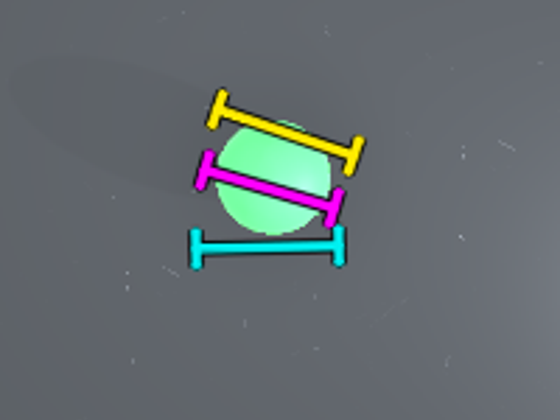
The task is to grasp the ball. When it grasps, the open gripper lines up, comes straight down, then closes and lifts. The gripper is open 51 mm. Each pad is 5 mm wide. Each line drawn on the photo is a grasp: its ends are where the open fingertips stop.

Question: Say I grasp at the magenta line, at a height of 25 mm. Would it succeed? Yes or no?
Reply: Yes
